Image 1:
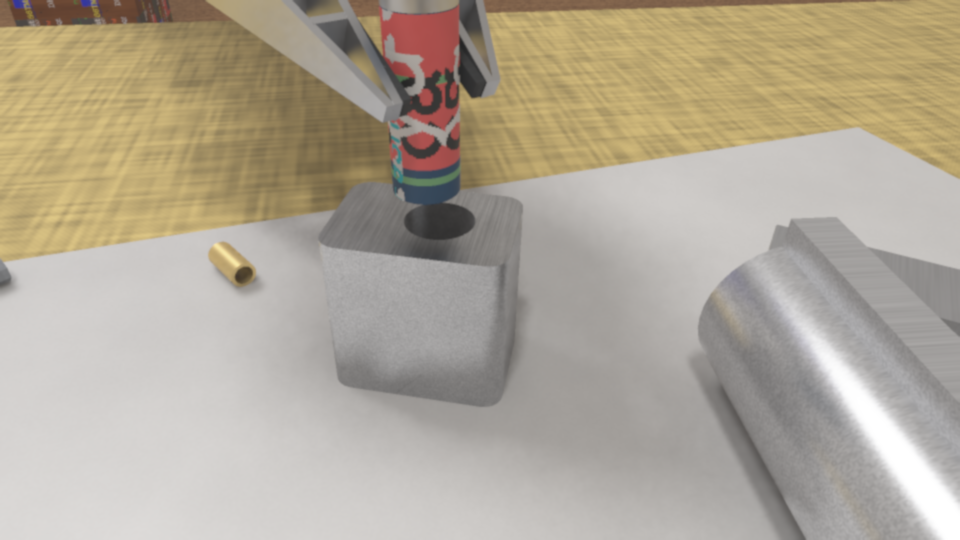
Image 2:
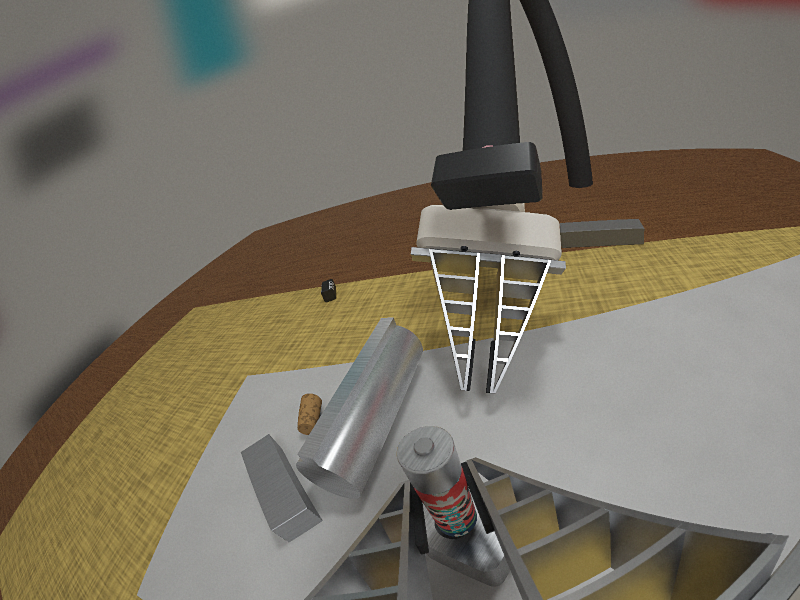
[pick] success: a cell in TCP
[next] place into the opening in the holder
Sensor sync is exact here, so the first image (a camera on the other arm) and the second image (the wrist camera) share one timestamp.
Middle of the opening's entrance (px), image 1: (439, 220)
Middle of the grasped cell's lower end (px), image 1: (426, 189)
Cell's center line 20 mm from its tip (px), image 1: (423, 98)
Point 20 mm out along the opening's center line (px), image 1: (438, 134)
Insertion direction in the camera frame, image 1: [-0.02, 0.81, 0.58]
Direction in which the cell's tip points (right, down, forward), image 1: [-0.01, 0.81, 0.58]
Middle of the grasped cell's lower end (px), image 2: (457, 518)
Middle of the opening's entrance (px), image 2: (454, 520)
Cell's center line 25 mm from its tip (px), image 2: (444, 491)
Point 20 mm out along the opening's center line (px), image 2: (444, 501)
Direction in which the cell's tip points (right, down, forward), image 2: [0.27, 0.84, 0.47]
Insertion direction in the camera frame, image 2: [0.28, 0.84, 0.46]
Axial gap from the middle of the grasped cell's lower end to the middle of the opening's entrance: 0.0070 m
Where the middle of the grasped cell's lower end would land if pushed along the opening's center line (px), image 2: (460, 524)
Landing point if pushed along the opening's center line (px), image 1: (427, 217)
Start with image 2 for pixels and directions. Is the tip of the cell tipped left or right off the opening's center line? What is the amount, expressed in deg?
1 degree left
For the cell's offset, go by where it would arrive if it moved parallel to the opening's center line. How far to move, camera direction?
2.7 mm away from the camera.
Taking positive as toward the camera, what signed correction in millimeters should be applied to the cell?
-2.7 mm
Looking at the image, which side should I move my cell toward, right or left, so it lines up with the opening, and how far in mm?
Left, 1.1 mm
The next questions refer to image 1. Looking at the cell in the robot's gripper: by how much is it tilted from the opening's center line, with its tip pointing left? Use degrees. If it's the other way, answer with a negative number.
-1
